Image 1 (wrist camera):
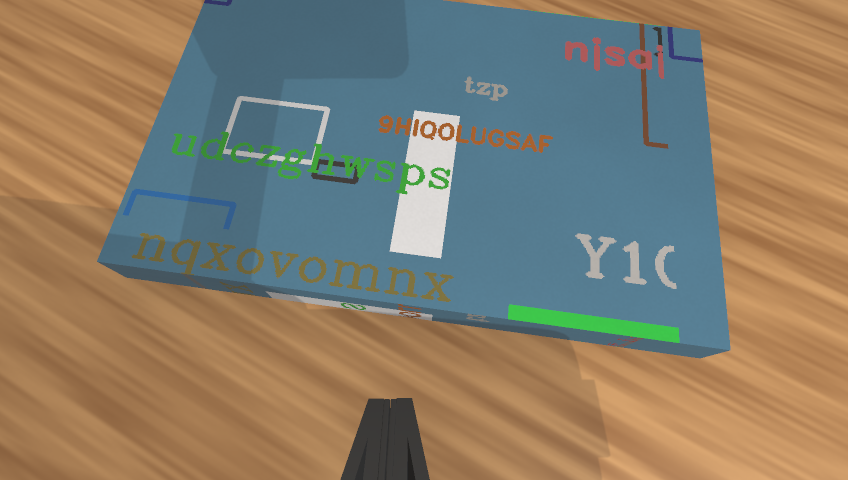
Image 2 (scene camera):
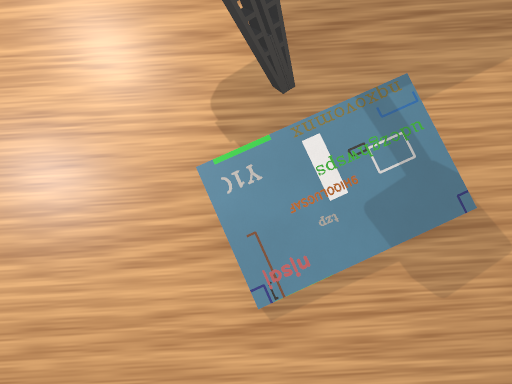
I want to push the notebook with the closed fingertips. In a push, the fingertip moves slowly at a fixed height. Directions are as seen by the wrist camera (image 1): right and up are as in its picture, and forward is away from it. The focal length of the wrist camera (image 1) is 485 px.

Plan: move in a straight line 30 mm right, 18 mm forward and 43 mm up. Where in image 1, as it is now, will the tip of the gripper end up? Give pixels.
[512, 235]

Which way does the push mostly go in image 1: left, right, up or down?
up

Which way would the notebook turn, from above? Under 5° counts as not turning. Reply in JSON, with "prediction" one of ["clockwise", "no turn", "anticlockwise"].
{"prediction": "anticlockwise"}
